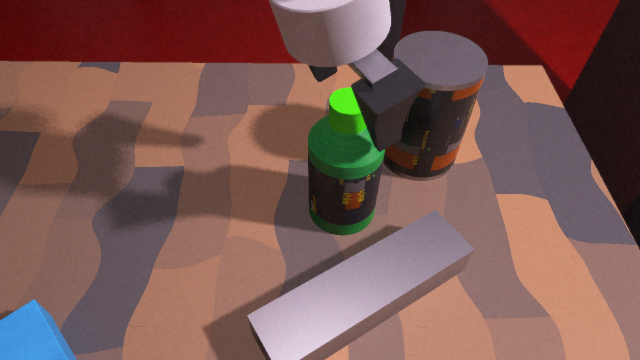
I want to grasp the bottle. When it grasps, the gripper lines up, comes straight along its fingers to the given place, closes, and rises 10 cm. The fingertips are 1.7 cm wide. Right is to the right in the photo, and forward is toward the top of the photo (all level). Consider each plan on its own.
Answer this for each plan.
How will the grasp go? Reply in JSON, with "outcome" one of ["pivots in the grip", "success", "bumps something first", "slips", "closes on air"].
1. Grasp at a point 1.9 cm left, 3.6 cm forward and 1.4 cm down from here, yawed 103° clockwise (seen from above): {"outcome": "closes on air"}
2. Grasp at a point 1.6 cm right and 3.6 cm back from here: {"outcome": "bumps something first"}
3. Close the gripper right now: {"outcome": "success"}
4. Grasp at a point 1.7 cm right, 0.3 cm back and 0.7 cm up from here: {"outcome": "slips"}
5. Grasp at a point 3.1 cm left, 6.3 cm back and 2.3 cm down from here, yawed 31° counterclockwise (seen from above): {"outcome": "closes on air"}
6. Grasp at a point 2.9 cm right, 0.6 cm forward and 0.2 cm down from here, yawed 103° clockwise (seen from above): {"outcome": "bumps something first"}
